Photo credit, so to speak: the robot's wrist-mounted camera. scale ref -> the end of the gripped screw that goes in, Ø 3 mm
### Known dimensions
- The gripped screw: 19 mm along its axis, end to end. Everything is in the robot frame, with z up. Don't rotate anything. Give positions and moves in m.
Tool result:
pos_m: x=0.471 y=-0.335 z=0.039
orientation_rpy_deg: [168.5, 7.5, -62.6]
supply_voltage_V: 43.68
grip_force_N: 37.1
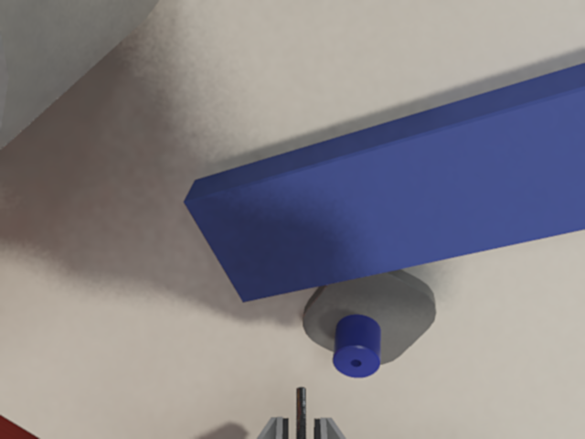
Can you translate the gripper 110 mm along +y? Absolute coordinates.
x=0.471 y=-0.225 z=0.039

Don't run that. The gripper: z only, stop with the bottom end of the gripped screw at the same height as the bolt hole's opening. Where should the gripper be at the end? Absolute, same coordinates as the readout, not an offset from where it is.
x=0.471 y=-0.335 z=0.031
